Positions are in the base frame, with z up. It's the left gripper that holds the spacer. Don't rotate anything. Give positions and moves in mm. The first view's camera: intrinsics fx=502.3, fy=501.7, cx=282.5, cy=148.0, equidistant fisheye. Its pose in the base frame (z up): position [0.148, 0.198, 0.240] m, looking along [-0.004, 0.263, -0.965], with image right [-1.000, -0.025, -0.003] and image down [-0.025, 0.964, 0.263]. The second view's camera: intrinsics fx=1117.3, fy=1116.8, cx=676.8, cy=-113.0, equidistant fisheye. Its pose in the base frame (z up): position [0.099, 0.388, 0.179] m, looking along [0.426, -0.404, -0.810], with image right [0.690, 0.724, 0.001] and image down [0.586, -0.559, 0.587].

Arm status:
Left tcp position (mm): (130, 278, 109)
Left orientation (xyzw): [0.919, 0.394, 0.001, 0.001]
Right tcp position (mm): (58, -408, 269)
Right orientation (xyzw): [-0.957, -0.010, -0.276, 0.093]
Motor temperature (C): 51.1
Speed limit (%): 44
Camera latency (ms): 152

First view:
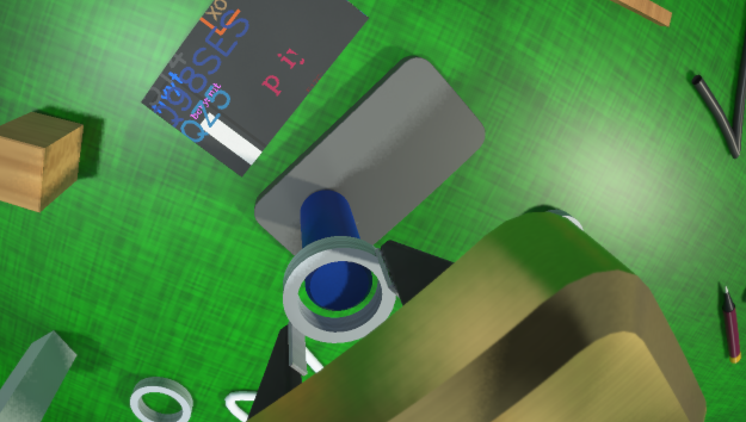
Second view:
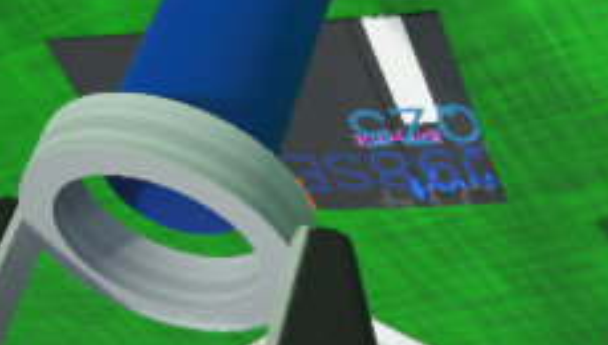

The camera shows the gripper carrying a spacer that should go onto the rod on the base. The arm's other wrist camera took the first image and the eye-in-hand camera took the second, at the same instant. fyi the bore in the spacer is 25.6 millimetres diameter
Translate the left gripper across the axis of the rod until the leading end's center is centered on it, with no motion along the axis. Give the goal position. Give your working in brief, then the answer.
Now at (130, 278, 109)
Move by (-1, 1, 0)
x: 130 - 1 = 129
y: 278 + 1 = 279
z: 109 + 0 = 109
=> (129, 279, 109)

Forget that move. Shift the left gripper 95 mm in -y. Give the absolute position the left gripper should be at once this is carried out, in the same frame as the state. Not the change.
(130, 183, 109)
